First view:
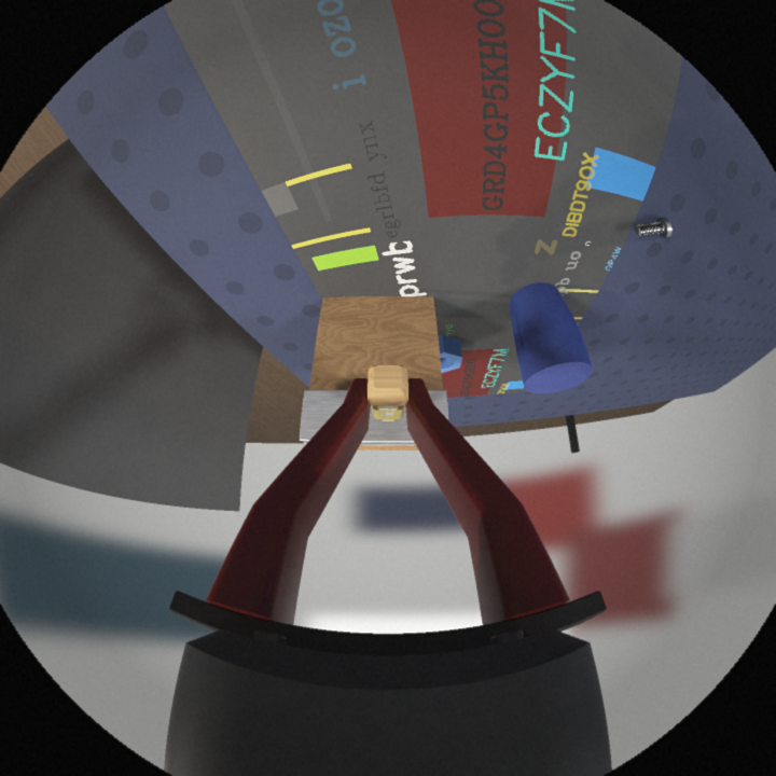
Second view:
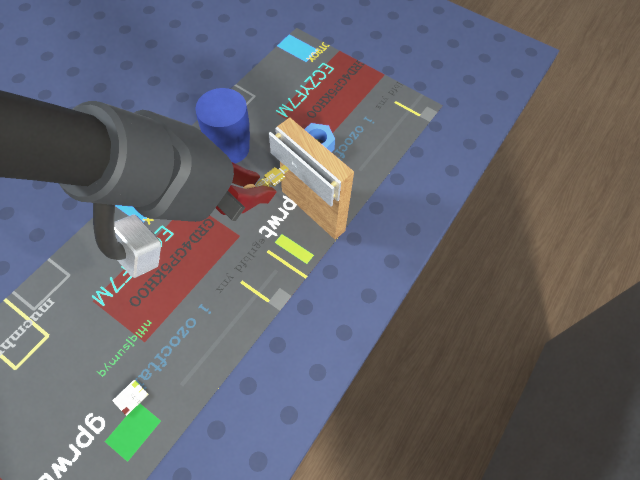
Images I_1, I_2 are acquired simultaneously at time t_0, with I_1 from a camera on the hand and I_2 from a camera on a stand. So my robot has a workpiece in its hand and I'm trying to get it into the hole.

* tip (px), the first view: (387, 419)
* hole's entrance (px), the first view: (387, 417)
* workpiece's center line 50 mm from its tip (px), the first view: (387, 382)
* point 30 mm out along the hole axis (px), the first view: (387, 399)
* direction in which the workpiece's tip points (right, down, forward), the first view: [0.00, 0.39, 0.92]
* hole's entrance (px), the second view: (294, 164)
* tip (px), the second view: (286, 167)
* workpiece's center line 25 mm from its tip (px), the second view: (267, 182)
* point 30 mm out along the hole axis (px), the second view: (271, 181)
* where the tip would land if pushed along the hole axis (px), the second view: (293, 161)
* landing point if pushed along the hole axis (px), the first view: (387, 423)
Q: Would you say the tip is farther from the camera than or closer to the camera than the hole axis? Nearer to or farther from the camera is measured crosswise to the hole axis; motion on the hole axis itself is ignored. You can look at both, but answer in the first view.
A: closer
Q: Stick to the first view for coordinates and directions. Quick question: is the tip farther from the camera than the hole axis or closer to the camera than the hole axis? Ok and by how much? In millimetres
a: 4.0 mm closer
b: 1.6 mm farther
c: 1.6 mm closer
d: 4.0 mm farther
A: a
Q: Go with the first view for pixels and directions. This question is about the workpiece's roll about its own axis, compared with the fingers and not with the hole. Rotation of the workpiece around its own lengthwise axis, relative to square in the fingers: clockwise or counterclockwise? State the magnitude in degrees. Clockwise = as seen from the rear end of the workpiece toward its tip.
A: 0°
